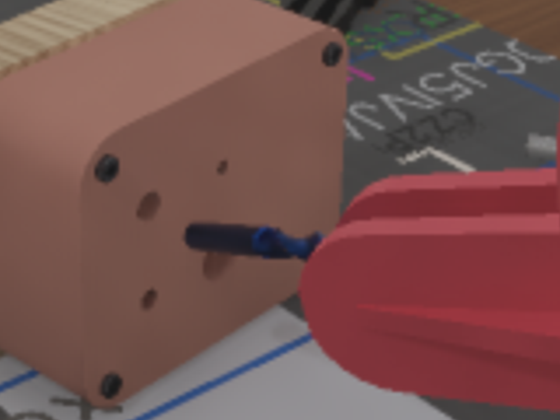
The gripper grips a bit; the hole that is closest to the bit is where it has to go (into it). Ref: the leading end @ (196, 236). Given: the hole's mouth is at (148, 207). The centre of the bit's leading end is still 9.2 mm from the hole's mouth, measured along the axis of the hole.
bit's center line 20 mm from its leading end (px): (253, 241)
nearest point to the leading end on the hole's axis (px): (191, 228)
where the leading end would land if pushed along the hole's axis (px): (153, 215)

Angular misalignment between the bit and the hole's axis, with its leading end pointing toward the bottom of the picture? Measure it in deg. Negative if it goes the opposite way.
9

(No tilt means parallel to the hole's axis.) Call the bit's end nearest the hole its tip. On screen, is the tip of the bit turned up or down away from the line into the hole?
down

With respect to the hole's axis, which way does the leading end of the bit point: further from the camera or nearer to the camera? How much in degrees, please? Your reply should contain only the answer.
32° further

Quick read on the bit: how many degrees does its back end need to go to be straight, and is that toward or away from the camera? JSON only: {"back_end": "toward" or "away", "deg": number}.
{"back_end": "away", "deg": 32}

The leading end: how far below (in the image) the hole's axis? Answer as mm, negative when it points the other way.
1
